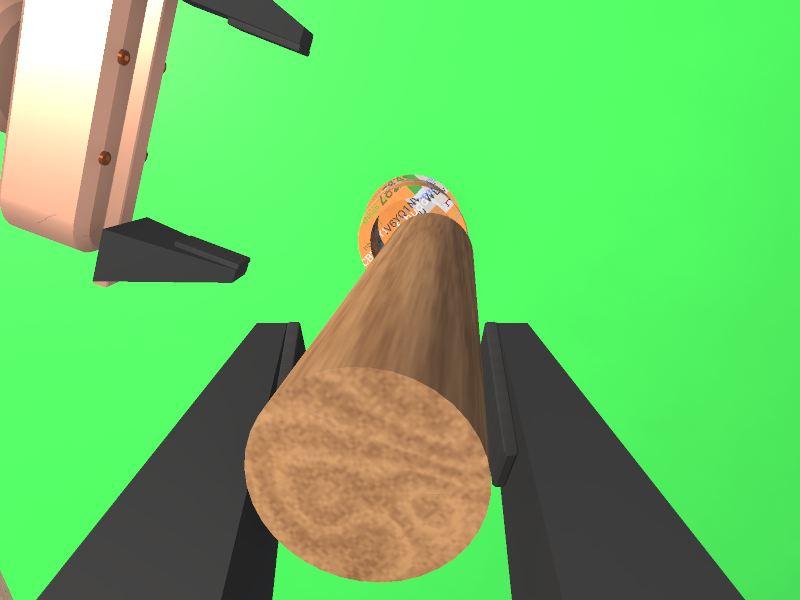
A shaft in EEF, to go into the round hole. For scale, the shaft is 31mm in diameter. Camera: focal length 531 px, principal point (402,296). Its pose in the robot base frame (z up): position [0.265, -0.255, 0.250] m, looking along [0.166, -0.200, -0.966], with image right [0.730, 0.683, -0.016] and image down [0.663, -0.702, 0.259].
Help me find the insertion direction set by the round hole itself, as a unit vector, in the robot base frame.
[0.00, 0.00, -1.00]

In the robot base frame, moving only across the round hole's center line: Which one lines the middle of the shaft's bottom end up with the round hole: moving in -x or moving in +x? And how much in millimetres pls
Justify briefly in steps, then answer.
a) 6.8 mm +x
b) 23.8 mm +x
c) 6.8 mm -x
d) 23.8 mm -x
Move right ≈ -6.0 mm, along [0.73, 0.68, 0.00]
Move down in the image ≈ -3.5 mm, along [0.68, -0.73, 0.00]
x: -6.0 × 0.73 + -3.5 × 0.68 = -6.8 mm
Answer: c

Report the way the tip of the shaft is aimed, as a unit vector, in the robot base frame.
[0.05, 0.09, -1.00]

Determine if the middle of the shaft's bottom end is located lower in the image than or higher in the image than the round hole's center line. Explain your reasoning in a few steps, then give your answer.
Tip at (429,256), round hole at (413,241)
Gap along the axis ≈ 10.9 mm
Pushed straight in, it lands at (428,250)
Its miss has a component of 9.1 px down in the image
Scale that way ≈ 2.62 px/mm
Offset = 9.1 / 2.62 = 3.5 mm
Answer: Lower

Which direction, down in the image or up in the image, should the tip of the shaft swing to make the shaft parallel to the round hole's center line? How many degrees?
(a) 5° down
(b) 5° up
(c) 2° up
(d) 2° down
d

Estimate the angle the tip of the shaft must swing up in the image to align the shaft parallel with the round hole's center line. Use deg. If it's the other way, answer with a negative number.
-2

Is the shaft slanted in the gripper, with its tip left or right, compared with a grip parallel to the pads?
Right

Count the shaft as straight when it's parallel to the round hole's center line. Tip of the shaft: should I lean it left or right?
Left.

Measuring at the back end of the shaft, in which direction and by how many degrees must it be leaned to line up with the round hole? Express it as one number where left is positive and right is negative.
-5°

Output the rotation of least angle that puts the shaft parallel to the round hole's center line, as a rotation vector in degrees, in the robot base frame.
[-5, 3, 0]

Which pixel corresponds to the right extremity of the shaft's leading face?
(473,257)

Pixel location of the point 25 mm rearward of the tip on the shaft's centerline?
(424,273)

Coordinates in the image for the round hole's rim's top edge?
(413,198)

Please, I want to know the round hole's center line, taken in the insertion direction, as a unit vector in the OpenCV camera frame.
[0.02, -0.26, 0.97]

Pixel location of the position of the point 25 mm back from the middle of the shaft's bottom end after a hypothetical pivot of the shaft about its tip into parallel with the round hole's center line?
(432,271)
